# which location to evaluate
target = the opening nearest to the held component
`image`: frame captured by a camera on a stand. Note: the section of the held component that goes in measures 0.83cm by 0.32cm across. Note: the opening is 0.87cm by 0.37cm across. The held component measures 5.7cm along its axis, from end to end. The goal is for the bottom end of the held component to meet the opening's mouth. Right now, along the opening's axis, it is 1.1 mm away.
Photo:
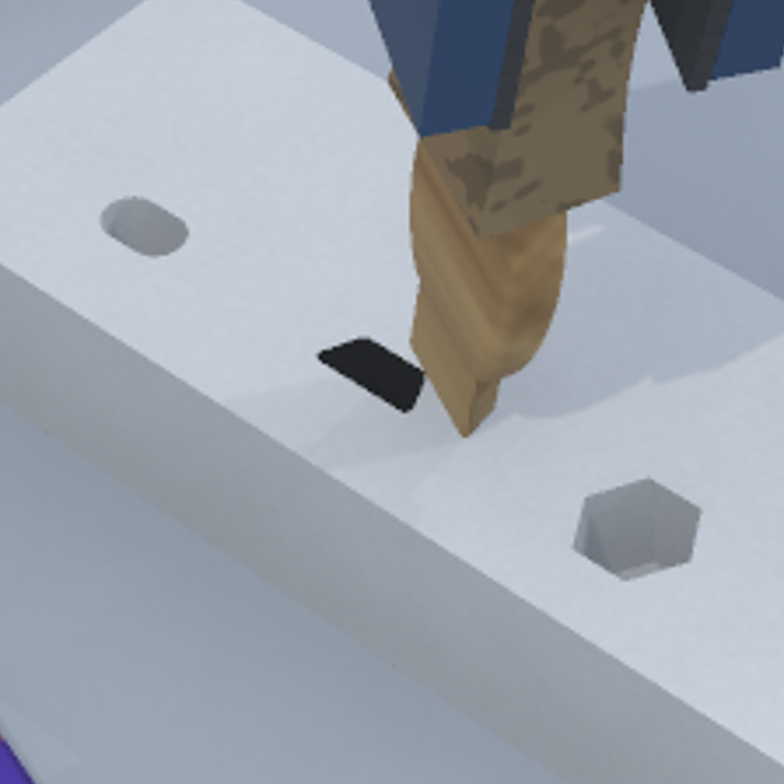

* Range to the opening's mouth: 20.3 cm
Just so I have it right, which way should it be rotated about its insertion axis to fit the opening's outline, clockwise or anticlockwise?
Anticlockwise
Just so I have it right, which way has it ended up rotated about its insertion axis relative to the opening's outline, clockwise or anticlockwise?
Clockwise
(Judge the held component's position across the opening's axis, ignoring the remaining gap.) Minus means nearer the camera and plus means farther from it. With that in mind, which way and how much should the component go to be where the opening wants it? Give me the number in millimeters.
+3.4 mm
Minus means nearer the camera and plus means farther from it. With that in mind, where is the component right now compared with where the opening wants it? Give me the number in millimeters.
-3.4 mm
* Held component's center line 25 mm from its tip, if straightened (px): (418, 100)
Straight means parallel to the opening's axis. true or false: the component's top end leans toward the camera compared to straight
true
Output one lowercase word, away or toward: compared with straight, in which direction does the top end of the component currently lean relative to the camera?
toward
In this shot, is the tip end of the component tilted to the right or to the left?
It's tilted to the left.
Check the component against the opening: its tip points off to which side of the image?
Left
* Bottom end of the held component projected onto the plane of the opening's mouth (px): (457, 395)
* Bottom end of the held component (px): (456, 384)
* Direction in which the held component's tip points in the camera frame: [-0.13, 0.43, 0.89]
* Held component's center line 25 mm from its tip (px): (497, 167)
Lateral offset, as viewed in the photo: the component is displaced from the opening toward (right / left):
Right
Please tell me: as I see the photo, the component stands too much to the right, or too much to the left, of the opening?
Too much to the right
